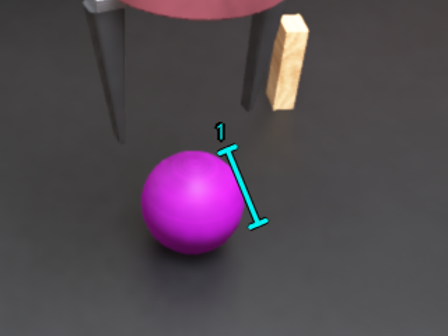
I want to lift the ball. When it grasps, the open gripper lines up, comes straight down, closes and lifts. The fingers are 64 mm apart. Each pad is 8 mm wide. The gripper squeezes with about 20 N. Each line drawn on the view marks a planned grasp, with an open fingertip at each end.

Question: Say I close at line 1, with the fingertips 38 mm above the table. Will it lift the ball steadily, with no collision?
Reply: No.
